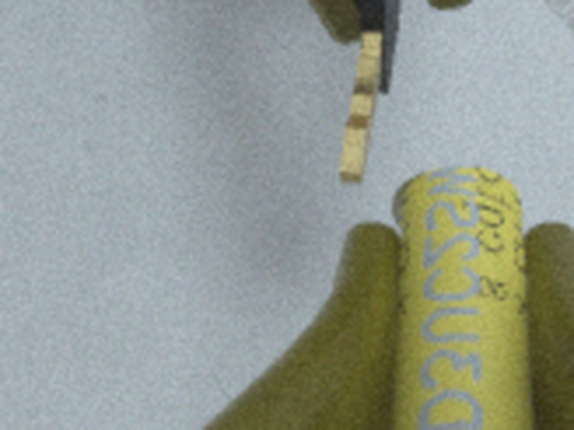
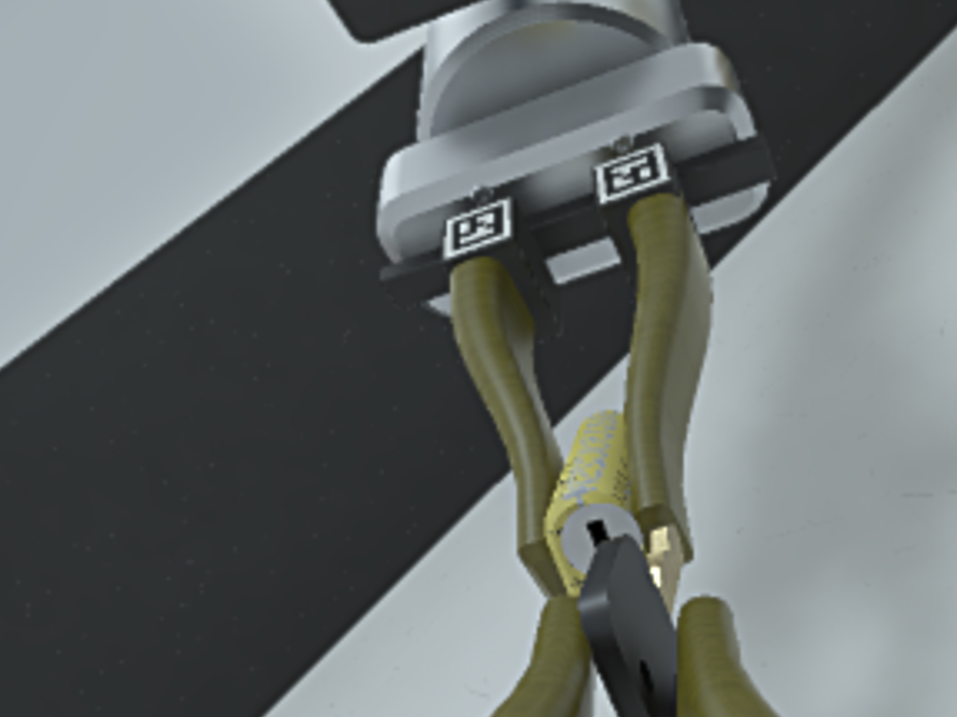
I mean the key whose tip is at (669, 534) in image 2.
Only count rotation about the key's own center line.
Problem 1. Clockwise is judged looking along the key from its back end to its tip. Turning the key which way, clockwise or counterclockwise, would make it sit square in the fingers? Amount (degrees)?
22 deg clockwise
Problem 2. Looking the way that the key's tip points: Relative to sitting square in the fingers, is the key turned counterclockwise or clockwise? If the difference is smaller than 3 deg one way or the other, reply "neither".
Counterclockwise
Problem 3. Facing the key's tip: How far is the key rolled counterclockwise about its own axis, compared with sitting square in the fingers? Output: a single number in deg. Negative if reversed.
-22
